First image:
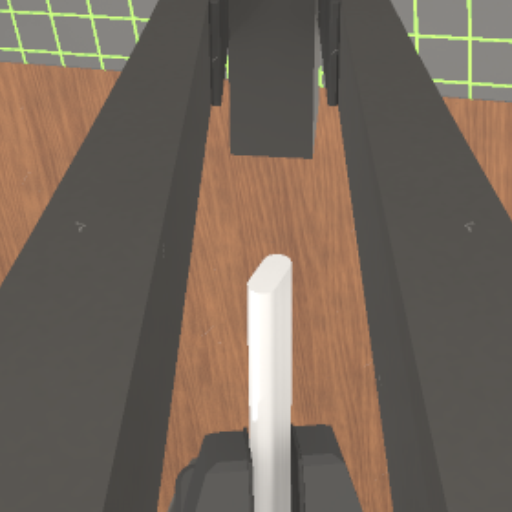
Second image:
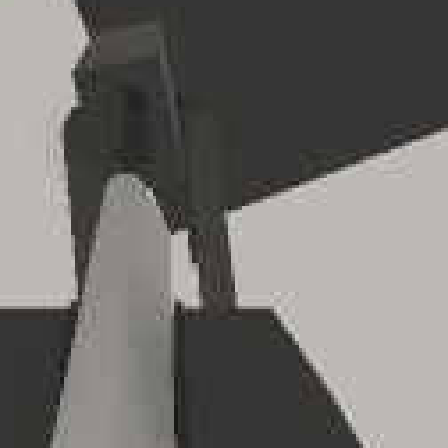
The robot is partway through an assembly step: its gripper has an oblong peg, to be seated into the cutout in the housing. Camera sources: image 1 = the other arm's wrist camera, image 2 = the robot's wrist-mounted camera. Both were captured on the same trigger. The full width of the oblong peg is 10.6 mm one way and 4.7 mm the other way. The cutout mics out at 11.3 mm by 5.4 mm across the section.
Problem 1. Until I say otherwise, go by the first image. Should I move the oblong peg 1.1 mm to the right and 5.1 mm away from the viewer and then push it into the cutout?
No. Roll the oblong peg 18° clockwise, as seen from its back end. Then make that move, and slide it straight in.
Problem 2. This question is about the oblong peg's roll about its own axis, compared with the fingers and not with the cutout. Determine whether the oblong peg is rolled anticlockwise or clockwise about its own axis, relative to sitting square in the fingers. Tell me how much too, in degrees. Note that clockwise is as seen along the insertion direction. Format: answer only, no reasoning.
Anticlockwise, 29°
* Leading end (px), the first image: (269, 273)
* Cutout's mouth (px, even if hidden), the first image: (277, 128)
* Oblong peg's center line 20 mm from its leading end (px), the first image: (270, 376)
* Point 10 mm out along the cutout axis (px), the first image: (276, 184)
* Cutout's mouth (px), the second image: (129, 128)
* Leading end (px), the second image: (137, 214)
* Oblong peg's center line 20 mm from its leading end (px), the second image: (132, 280)
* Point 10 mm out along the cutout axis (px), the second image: (127, 146)
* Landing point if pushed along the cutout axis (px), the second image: (141, 163)
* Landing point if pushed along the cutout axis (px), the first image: (269, 144)
